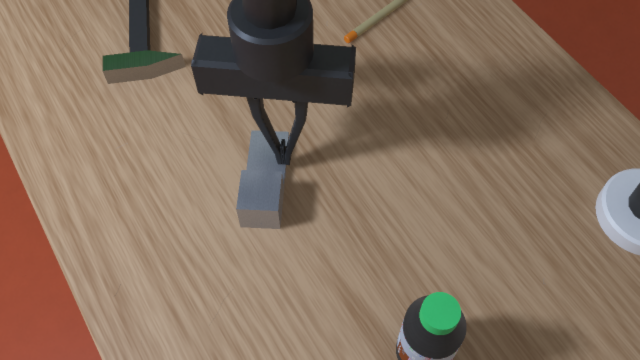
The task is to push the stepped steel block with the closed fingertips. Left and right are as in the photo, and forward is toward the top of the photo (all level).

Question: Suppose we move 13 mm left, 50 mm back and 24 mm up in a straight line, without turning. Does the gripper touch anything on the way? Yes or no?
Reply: Yes
